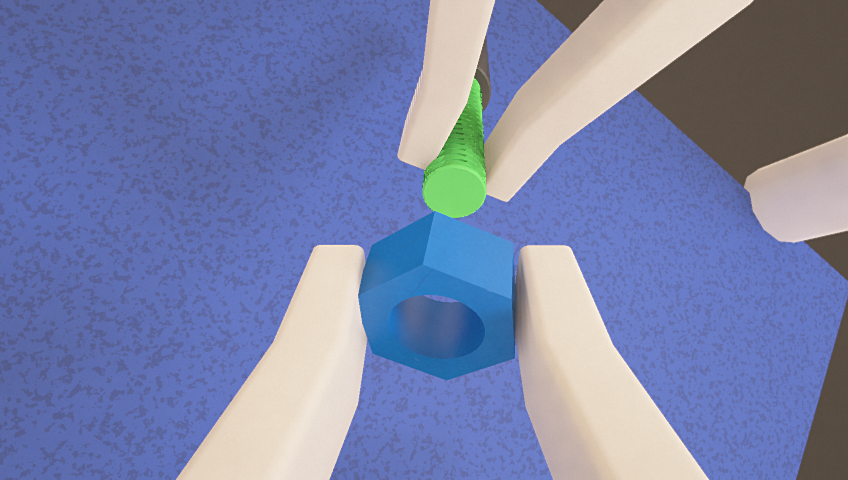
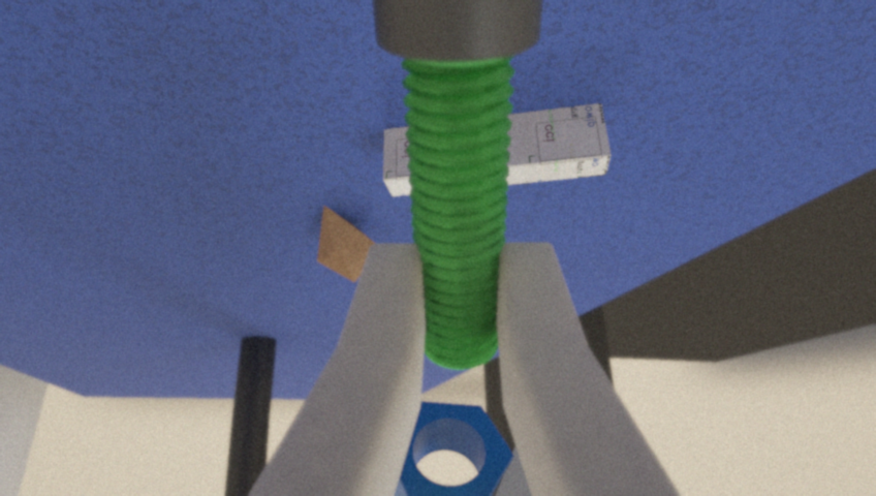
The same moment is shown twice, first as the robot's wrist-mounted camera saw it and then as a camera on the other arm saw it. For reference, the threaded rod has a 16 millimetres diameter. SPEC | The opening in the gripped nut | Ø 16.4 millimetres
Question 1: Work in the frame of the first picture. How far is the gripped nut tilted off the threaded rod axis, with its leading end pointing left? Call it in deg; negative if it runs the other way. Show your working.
Leading end at [445, 272]
10 mm back along its center line: [438, 312]
If it were straight, that would be at [443, 312]
The difference has a component of 5.0 px left
At about 5.77 px/mm, that's 5.0 / 5.77 = 0.9 mm
Its tail end leans asin(0.9 / 10) = 5° that way, so its leading end points right
Answer: -5
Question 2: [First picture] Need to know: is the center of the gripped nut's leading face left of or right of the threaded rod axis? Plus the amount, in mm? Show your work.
Leading end at [445, 272], threaded rod at [454, 193]
Gap along the axis ≈ 31.1 mm
Pushed straight on, it lands at [449, 180]
Its miss has a component of 4.8 px left
Scale that way ≈ 4.21 px/mm
Offset = 4.8 / 4.21 = 1.1 mm
Answer: left, 1.1 mm
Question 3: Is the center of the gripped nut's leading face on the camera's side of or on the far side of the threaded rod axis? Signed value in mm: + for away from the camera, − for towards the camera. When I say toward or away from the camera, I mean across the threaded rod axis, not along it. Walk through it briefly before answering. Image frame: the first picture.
The first picture: leading end at [445, 272], threaded rod at [454, 193]
The second picture: leading end at [449, 450], threaded rod at [459, 341]
Let g be the gap along the axis, d the offset away from the first picture's camera, and s the offset to the right in the first picture
s ≈ -1.1 mm
In the first picture it looks 14.8 mm out along the axis: 0.58 g + 0.82 d + 0.01 s = 14.8
In the second picture it looks 24.1 mm out along the axis: 0.71 g - 0.65 d + 0.28 s = 24.1
Solving: g = 30.9 mm, d = -3.8 mm
Answer: -3.8
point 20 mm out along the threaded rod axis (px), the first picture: [452, 248]
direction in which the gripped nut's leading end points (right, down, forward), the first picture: [0.15, -0.64, 0.75]
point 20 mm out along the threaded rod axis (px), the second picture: [460, 407]
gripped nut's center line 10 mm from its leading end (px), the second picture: [446, 473]
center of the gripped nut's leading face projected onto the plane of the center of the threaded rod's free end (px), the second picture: [446, 352]
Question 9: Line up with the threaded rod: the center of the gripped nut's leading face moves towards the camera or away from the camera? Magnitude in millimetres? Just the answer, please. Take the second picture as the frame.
away, 3.0 mm
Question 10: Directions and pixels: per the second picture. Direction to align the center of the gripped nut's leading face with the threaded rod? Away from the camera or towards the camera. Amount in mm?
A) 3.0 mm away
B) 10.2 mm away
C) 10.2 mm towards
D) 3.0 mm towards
A
